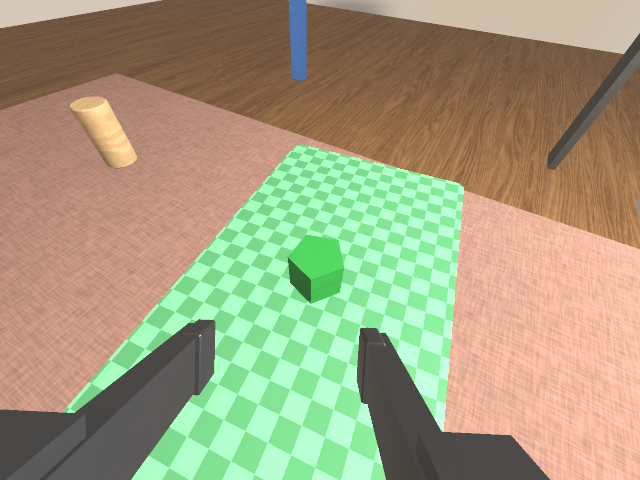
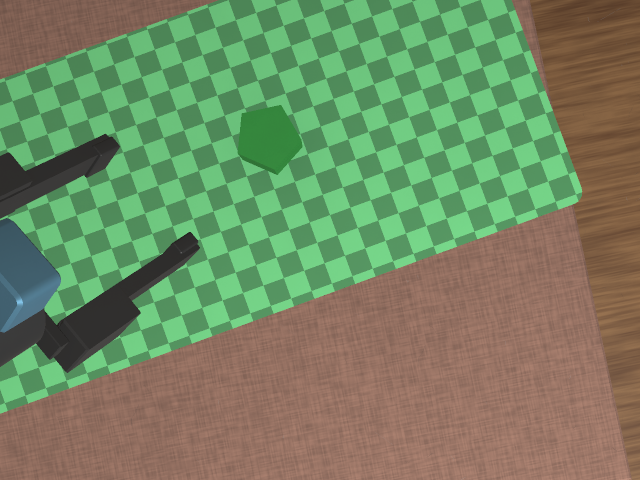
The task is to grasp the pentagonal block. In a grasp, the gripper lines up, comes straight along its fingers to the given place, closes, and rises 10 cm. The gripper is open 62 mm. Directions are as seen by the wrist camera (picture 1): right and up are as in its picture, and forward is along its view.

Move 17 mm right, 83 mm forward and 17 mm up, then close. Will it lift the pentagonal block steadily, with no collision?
Yes.

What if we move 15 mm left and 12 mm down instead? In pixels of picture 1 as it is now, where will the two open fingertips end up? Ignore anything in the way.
(179, 373) and (322, 380)

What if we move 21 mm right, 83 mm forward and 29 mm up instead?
(287, 264) and (371, 268)

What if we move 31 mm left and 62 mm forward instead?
(203, 310) and (297, 315)
